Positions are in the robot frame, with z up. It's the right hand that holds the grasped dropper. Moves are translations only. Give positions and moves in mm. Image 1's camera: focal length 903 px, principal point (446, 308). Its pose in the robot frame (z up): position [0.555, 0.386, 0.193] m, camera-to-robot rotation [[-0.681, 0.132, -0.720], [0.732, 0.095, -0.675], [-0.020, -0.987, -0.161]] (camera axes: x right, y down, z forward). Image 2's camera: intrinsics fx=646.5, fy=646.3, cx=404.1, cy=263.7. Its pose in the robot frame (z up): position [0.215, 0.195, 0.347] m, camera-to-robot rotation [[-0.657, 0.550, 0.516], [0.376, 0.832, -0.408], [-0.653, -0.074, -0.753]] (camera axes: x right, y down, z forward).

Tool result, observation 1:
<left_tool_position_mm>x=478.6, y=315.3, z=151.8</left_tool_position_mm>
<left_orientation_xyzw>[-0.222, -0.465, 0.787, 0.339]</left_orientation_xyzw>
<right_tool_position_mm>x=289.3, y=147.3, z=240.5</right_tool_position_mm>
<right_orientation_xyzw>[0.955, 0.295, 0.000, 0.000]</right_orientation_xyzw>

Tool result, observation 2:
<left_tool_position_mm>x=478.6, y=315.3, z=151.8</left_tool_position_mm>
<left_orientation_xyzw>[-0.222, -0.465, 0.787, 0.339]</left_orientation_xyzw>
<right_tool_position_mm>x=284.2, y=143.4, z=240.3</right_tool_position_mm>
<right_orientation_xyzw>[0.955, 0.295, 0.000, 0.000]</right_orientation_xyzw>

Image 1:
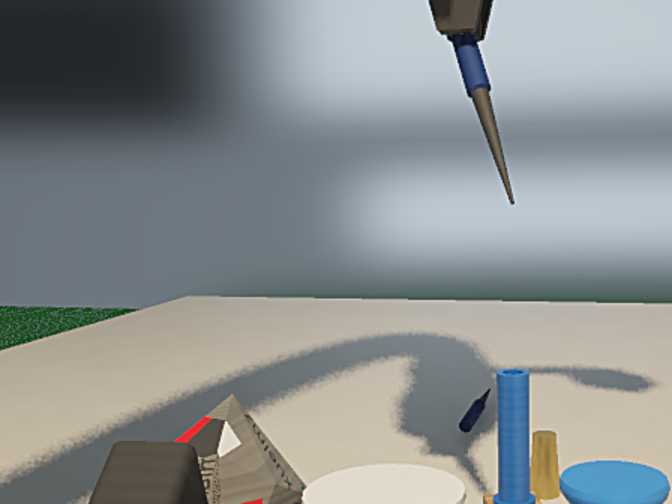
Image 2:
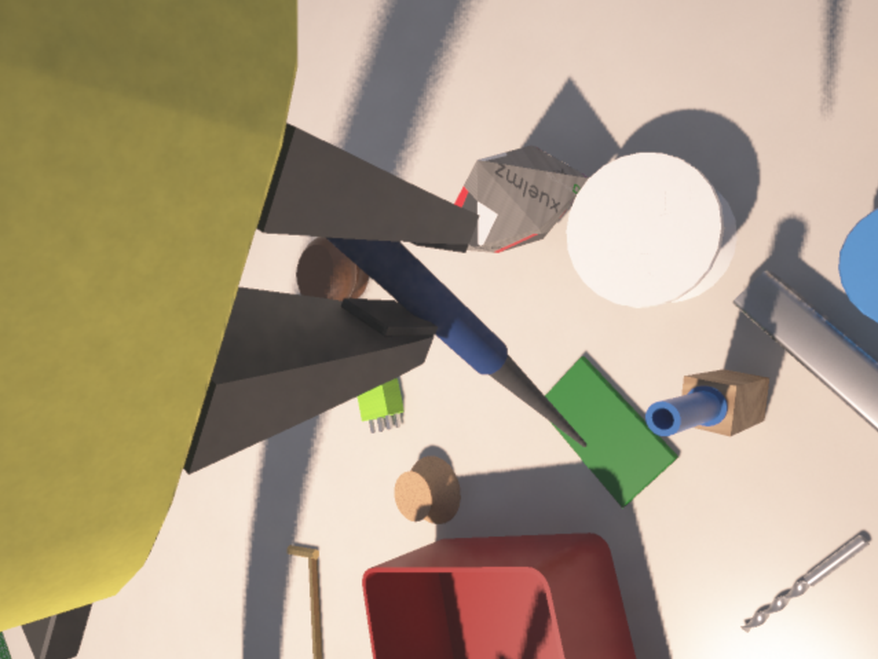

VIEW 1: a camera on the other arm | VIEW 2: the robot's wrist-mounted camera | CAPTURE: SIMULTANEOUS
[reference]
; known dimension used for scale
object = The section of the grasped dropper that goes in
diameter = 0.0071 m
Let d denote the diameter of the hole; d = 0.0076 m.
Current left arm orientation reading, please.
[-0.222, -0.465, 0.787, 0.339]

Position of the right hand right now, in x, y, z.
x=284.2, y=143.4, z=240.3
